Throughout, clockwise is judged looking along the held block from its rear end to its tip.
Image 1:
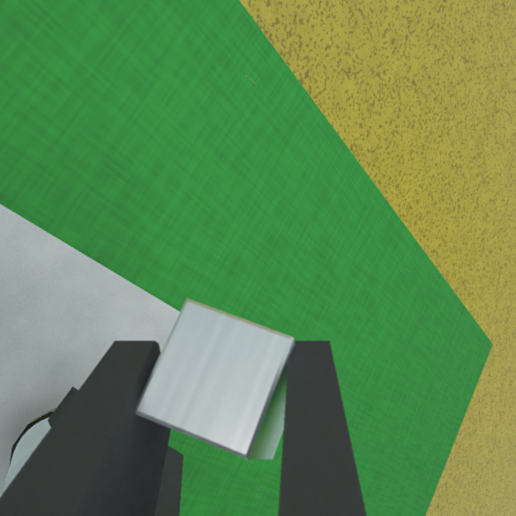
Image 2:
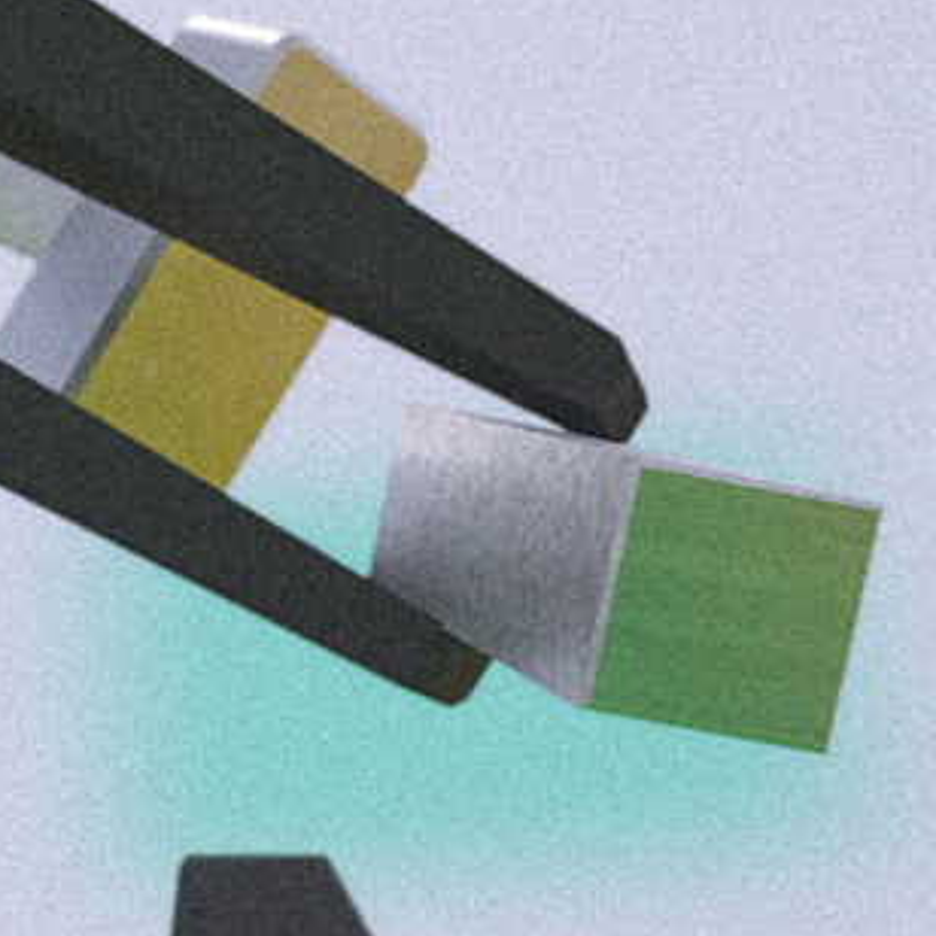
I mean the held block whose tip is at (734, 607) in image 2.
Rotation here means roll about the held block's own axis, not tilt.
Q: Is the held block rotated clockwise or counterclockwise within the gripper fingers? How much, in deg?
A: Clockwise, 20 degrees
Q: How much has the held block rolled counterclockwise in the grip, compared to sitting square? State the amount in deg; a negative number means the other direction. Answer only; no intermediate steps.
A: -20
